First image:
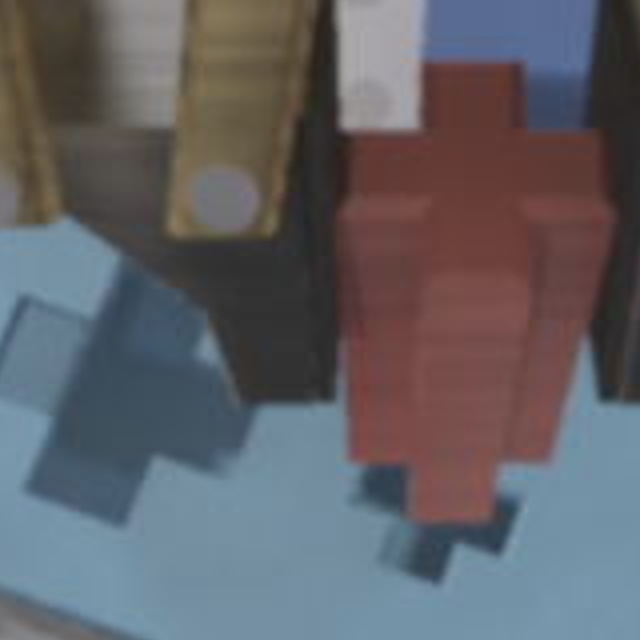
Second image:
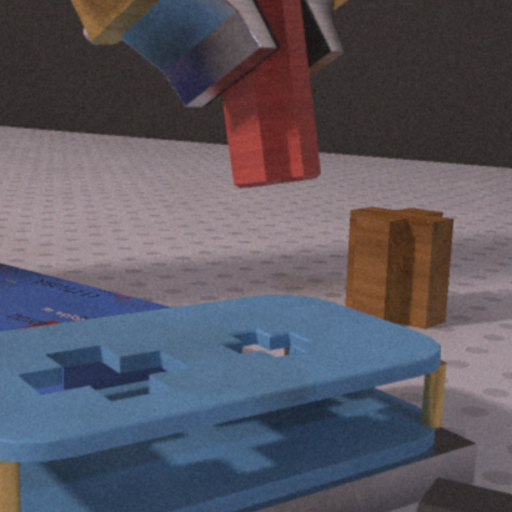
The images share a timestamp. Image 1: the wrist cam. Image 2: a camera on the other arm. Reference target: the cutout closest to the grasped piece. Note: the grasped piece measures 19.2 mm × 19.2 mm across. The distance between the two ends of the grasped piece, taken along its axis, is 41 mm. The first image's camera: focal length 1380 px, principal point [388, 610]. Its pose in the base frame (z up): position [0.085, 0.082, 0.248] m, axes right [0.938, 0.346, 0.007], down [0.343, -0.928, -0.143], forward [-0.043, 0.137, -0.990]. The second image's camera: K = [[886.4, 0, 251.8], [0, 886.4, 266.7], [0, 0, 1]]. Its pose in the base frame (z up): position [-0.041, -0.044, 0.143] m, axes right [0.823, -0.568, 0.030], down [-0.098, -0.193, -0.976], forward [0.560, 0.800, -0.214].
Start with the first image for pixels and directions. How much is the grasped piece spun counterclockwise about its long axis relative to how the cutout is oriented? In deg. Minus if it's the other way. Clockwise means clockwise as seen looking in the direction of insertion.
20
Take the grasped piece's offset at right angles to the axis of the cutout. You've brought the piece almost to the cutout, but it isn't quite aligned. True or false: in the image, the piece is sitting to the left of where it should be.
True
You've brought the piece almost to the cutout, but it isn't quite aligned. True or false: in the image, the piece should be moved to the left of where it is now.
False
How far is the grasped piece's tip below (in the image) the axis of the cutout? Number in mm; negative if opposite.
2.1
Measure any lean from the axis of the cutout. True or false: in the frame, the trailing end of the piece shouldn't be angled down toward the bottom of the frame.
False
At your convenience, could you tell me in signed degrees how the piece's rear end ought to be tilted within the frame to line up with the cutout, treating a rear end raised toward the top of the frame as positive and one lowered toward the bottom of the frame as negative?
-11°
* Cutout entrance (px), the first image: [439, 500]
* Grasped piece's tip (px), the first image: [447, 434]
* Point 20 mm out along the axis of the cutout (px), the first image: [446, 460]
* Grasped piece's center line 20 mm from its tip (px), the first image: [459, 324]
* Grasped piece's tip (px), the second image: [277, 183]
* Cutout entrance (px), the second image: [266, 342]
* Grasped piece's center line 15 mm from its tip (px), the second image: [269, 117]
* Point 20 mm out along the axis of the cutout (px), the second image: [268, 260]
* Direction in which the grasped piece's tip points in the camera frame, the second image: [0.13, 0.99, 0.10]
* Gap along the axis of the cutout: 38.2 mm
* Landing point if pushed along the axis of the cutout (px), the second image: [271, 344]
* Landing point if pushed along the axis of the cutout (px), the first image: [432, 517]
